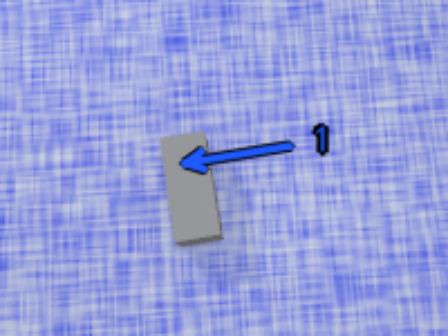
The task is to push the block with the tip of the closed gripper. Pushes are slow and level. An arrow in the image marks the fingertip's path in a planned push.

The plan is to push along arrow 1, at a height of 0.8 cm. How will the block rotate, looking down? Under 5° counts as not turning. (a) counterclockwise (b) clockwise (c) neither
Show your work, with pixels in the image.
The push goes from [289, 146] to [185, 163].
In the image, it goes mostly left.
The center of mass is at [192, 189].
The push's line passes above the center of mass.
Pushing left, above the center of mass, turns it counterclockwise.
Answer: a
